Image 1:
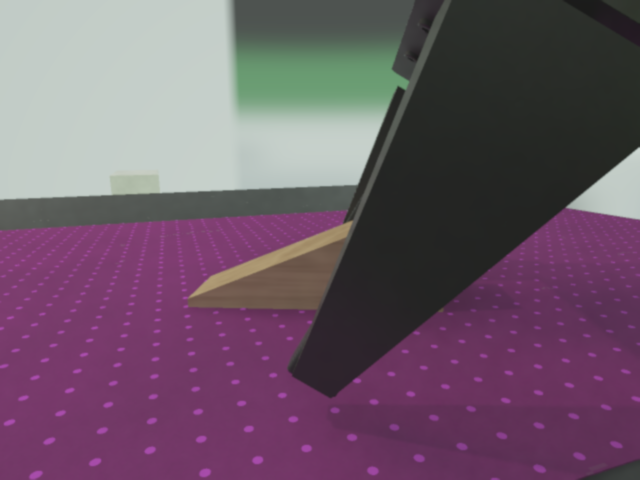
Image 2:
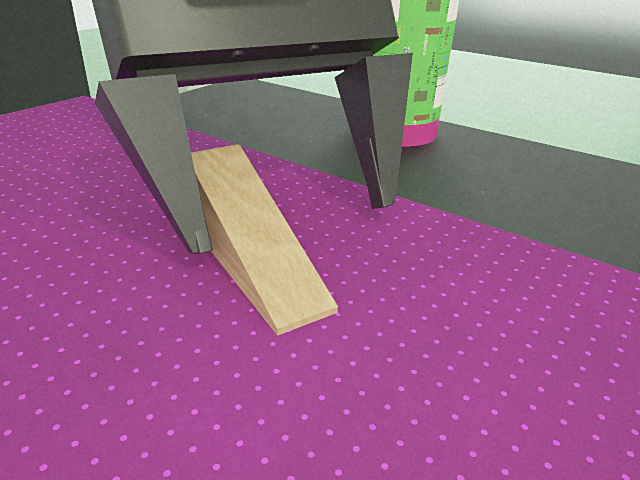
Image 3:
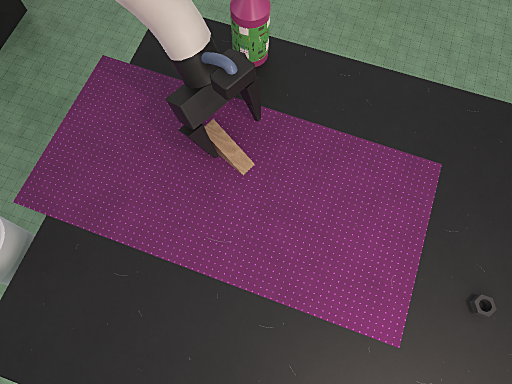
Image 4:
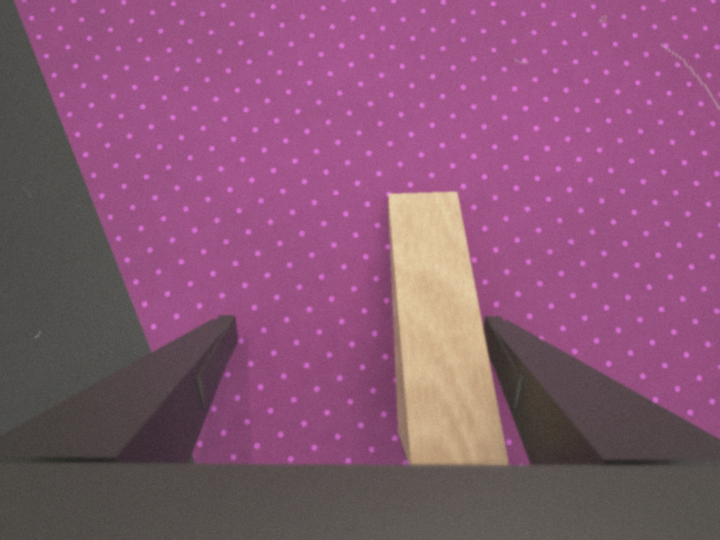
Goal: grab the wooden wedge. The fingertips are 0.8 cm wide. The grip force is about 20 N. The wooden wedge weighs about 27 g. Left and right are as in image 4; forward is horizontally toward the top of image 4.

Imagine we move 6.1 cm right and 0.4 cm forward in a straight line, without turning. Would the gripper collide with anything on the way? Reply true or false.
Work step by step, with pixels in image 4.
Path of the gripper's tip: (360, 329) to (537, 316)
Height above the table: 0.8 cm to 0.8 cm
After 5.5 cm, a finger hits the wooden wedge at (397, 305).
Answer: true
